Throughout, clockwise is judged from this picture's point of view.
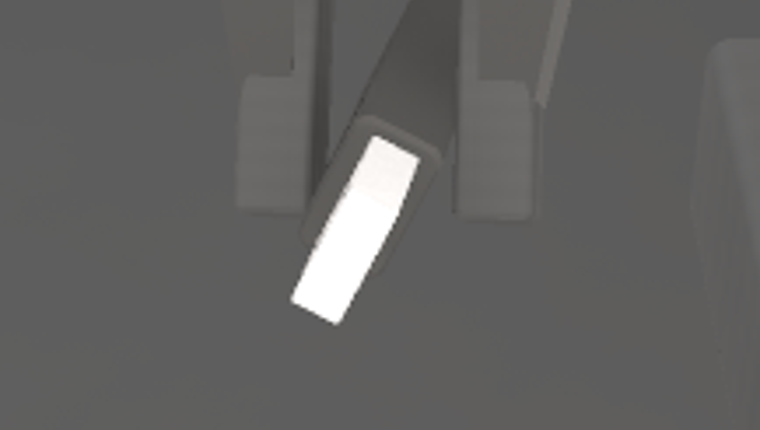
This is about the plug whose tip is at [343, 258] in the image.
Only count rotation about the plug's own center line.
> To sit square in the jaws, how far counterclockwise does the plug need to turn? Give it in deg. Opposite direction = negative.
28
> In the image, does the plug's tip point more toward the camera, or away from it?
toward
